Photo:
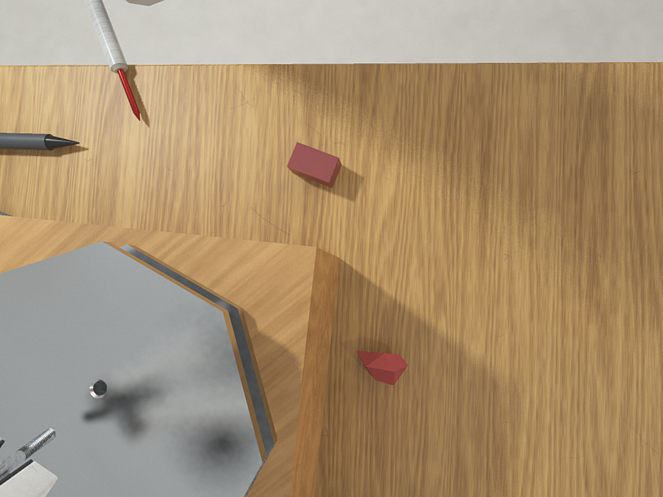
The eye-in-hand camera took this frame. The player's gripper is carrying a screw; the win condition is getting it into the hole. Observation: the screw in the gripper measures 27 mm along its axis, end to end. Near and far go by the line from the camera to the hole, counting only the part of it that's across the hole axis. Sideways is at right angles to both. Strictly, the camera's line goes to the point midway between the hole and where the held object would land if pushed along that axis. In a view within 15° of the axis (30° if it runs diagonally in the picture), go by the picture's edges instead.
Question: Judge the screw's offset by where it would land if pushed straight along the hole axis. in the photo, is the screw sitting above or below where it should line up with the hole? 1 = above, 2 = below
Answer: 2
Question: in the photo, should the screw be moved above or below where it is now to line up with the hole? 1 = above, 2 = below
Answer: 1
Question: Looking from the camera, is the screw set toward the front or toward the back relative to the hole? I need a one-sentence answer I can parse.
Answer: It is set toward the back.
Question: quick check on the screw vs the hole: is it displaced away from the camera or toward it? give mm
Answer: away from the camera, 14.7 mm
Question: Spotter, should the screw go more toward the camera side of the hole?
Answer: Yes
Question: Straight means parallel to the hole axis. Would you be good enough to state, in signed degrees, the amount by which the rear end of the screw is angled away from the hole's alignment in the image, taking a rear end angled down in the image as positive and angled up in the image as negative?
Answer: +10°
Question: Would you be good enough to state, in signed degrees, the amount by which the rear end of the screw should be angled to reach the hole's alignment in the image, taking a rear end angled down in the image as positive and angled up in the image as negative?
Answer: -10°
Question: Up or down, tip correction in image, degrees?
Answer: Down 10°
